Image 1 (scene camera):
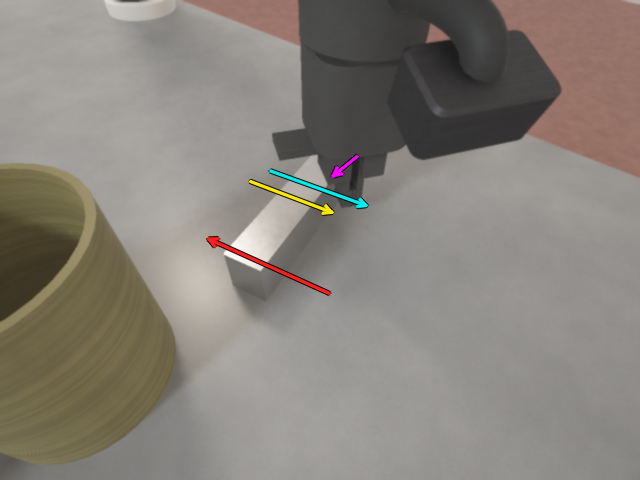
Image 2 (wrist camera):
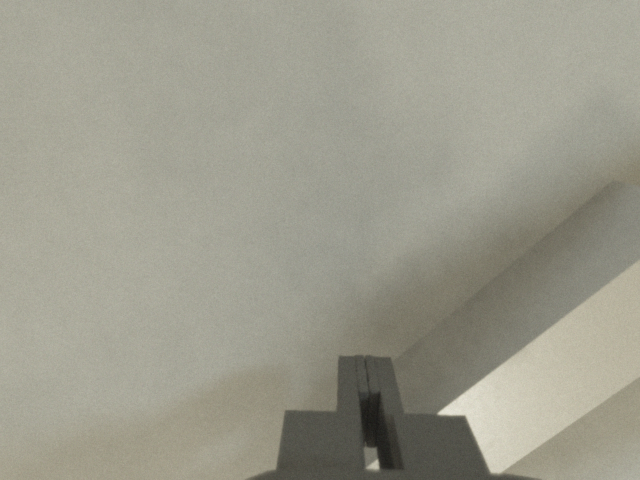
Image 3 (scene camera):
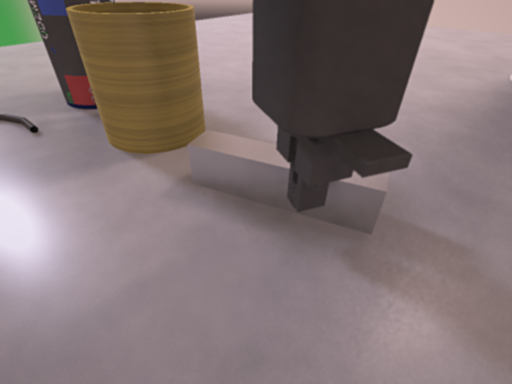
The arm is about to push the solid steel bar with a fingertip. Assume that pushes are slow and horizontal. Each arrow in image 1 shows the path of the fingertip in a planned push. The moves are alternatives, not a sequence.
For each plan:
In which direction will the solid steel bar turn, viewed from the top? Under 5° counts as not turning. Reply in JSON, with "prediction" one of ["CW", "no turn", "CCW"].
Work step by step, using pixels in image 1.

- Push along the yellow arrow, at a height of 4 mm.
Center of mass: (298, 212)
Path: (250, 181) to (331, 212)
Looking along the push, its line passes 20 mm left of the center of mass.
Pushing on the left turns it clockwise.
Answer: {"prediction": "CW"}

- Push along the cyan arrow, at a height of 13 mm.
Center of mass: (298, 212)
Path: (270, 170) to (366, 205)
Looking along the push, its line passes 29 mm left of the center of mass.
Pushing on the left turns it clockwise.
Answer: {"prediction": "CW"}
